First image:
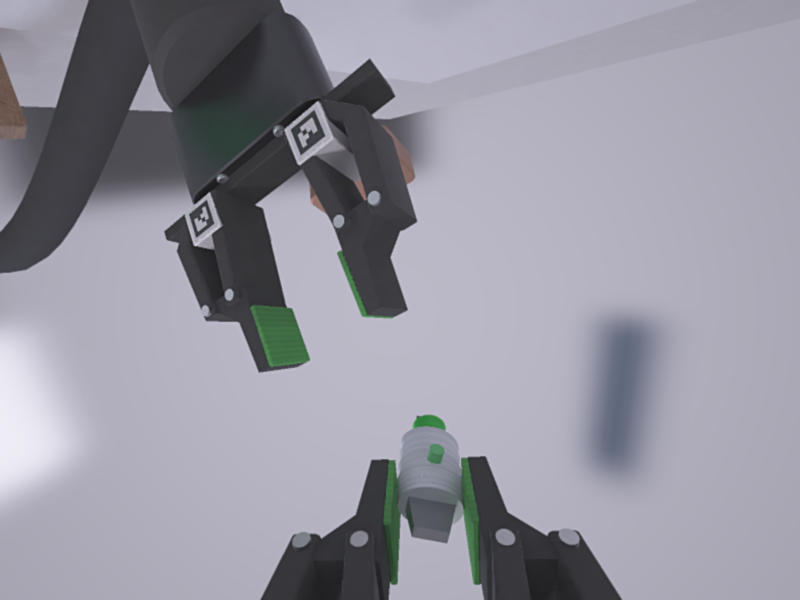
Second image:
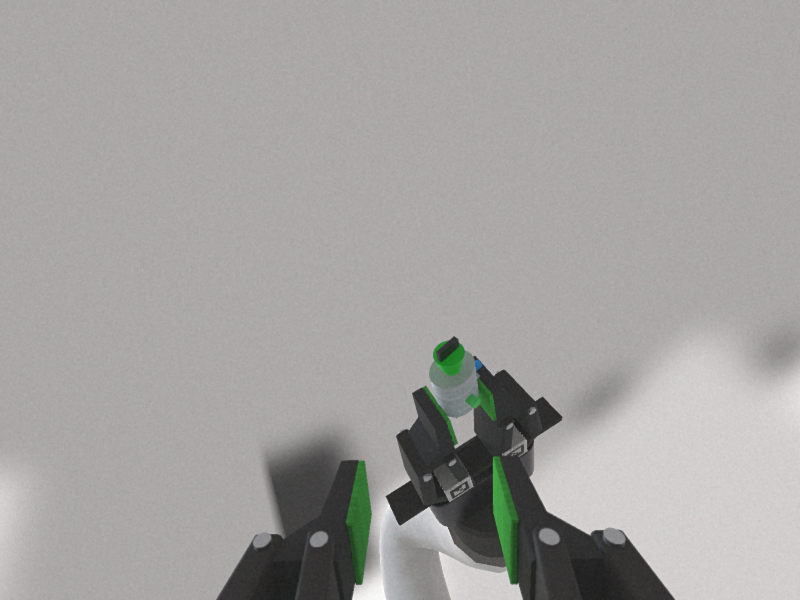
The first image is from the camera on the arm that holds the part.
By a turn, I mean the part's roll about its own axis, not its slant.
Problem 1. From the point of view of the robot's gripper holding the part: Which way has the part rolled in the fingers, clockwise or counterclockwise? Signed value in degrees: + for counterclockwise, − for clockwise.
-14
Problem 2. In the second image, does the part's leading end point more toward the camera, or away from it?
Toward
